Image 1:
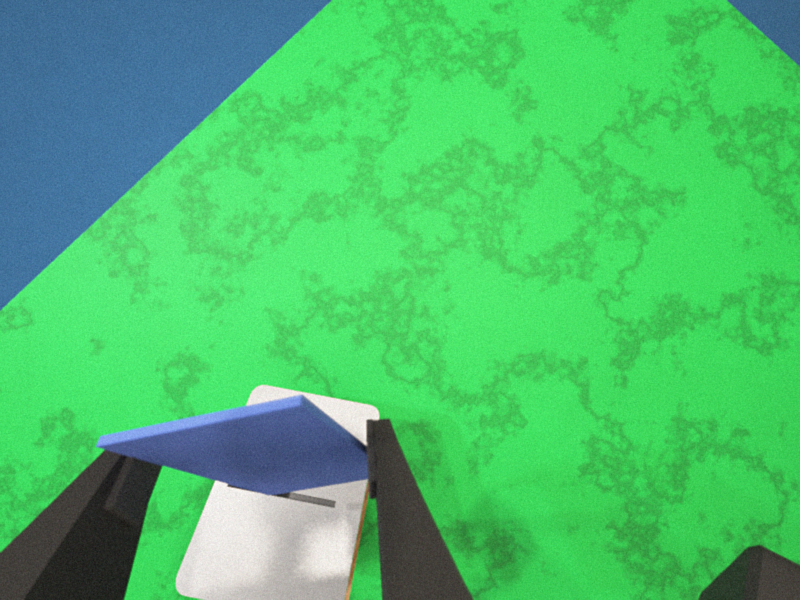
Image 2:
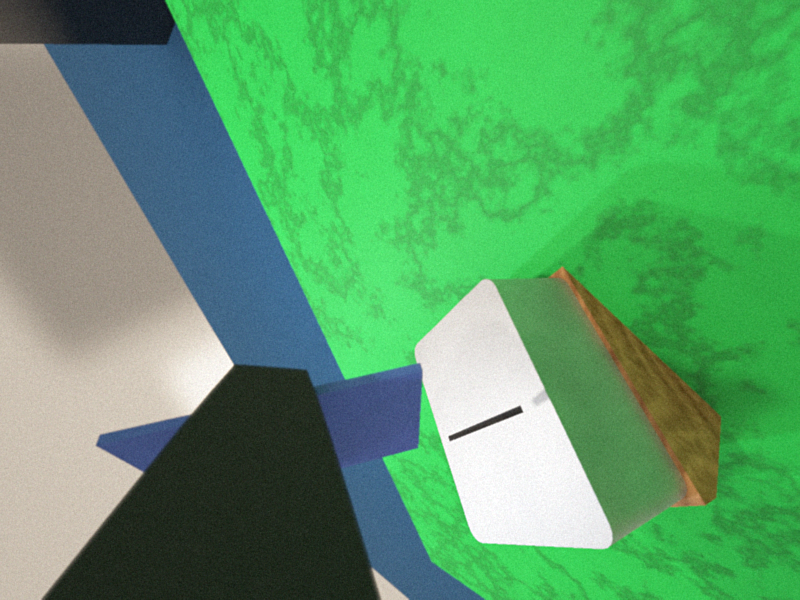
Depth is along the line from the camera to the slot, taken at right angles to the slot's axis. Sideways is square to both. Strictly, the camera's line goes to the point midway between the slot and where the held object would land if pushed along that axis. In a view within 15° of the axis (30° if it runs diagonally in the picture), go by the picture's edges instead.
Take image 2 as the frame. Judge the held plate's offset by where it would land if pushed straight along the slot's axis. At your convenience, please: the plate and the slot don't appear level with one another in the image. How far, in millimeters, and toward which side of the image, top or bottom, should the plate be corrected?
Toward the bottom, 9.5 mm
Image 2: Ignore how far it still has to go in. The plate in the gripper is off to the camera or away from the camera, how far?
To the camera, 25.4 mm.
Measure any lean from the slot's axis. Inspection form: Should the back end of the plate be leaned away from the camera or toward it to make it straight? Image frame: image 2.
The back end should be leaned 20.7° toward the camera.
